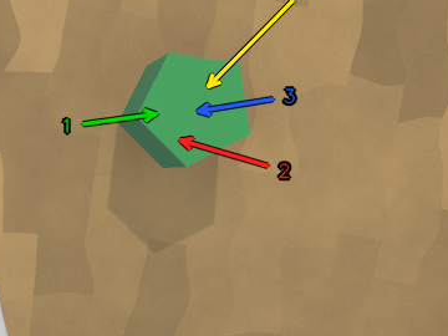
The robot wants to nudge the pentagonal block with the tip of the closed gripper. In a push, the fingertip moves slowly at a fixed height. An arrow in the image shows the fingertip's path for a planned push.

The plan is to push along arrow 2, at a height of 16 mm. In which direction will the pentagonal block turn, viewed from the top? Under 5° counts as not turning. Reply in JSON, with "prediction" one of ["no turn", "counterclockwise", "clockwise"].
{"prediction": "clockwise"}
